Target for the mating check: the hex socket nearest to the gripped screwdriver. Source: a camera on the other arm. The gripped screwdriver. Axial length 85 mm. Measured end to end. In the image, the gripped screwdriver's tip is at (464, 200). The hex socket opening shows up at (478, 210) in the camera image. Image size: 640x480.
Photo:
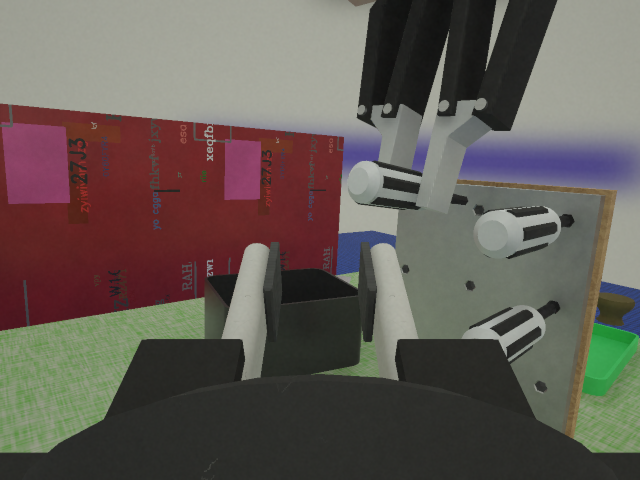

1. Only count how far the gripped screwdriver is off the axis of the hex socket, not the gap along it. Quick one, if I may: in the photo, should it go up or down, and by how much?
Down, 5.5 mm
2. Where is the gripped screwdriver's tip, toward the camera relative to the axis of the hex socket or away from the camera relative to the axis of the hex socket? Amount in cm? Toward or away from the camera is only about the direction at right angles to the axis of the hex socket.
away, 0.24 cm
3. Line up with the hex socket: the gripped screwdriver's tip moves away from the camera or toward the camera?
toward
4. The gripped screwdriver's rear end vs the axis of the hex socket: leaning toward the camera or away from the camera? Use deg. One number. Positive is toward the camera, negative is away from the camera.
1
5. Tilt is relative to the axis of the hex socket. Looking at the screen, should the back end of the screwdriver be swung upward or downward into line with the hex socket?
downward
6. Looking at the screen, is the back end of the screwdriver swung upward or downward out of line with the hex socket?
upward
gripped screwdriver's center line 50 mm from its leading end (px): (409, 190)
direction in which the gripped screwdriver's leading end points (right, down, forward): [0.71, 0.02, 0.70]
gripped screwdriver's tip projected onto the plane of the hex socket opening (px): (473, 200)
